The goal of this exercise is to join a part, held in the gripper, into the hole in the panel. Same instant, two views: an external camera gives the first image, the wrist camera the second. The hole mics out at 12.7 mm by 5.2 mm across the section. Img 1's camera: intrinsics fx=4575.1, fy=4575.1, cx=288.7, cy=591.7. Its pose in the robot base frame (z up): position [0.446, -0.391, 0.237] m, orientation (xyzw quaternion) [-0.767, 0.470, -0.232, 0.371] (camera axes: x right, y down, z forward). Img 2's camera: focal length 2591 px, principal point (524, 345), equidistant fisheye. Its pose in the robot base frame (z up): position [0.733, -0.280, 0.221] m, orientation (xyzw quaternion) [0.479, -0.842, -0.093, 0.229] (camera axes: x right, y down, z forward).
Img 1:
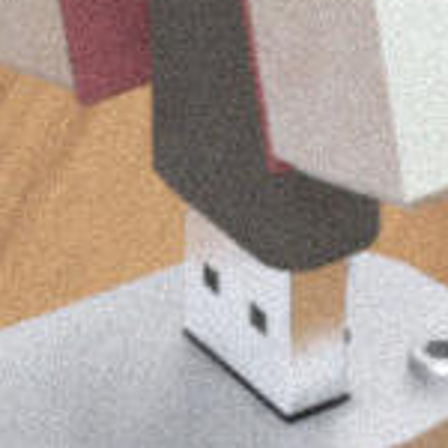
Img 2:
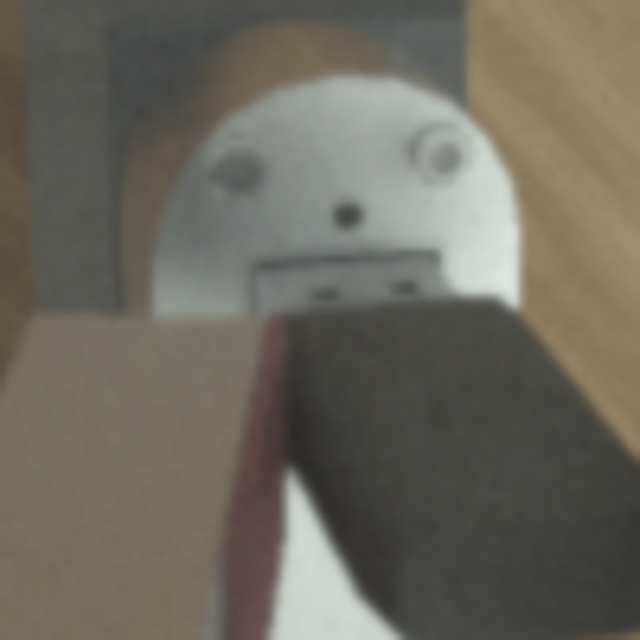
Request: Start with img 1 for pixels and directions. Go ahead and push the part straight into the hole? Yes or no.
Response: Yes. It's lined up and straight, so slide it straight in.
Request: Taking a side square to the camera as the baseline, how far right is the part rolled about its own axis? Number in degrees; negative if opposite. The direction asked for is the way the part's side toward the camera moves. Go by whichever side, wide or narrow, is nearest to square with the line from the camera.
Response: +34
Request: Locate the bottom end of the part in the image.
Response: (263, 361)
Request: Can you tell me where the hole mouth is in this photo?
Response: (265, 365)
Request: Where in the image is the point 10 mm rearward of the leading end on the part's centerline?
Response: (264, 230)
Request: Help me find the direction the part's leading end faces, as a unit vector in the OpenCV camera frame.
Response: [-0.01, 0.79, 0.62]
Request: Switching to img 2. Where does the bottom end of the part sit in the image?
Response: (343, 292)
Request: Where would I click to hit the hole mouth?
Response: (347, 291)
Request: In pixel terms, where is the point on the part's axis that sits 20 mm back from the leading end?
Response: (423, 414)
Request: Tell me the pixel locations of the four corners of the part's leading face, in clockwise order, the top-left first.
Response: (253, 268), (432, 253), (431, 316), (254, 332)
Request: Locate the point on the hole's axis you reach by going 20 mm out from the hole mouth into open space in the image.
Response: (427, 413)
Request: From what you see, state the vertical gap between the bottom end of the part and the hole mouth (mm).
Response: 0.2
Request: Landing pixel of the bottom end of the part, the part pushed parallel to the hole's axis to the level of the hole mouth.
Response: (343, 291)
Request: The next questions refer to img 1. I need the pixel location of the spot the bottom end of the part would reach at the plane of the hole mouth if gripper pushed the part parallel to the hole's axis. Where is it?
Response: (263, 363)
